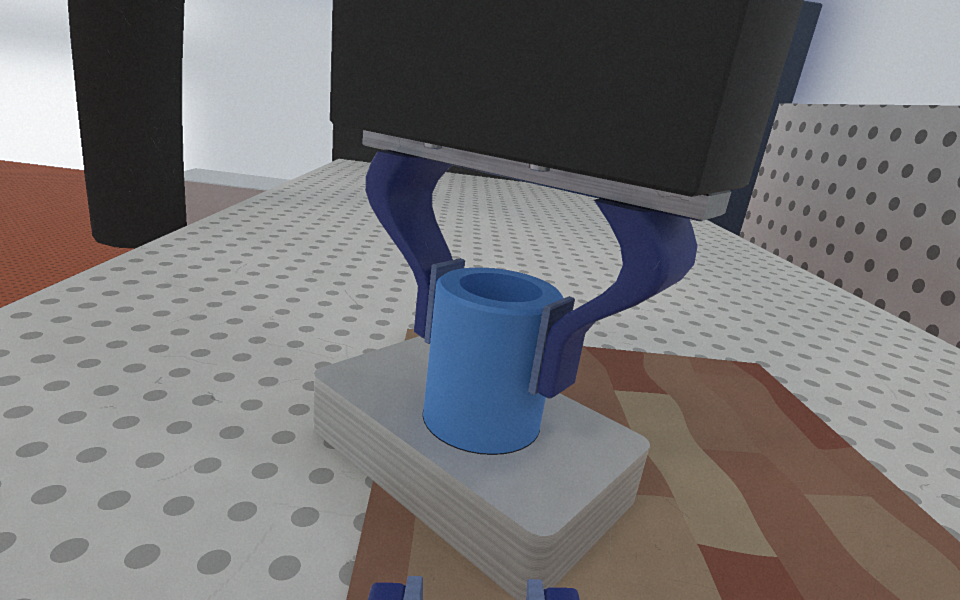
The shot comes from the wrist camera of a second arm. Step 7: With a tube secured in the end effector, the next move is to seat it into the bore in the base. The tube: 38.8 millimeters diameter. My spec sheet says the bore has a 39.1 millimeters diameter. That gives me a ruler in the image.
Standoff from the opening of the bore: 0 mm
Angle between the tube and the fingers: 0°
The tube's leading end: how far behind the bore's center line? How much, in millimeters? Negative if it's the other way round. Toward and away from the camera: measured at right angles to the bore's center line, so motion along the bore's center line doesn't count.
0
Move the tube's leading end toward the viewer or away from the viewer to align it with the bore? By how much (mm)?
0 mm
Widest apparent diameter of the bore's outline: 118 px
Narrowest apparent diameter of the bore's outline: 66 px
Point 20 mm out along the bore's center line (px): (489, 364)
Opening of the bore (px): (481, 417)
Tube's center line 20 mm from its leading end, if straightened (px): (489, 362)
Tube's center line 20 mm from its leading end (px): (489, 362)
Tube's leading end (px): (481, 416)
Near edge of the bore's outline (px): (476, 453)
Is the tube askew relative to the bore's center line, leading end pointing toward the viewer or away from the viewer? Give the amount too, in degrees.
0°
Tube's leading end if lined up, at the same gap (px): (481, 416)
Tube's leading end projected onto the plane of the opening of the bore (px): (481, 417)
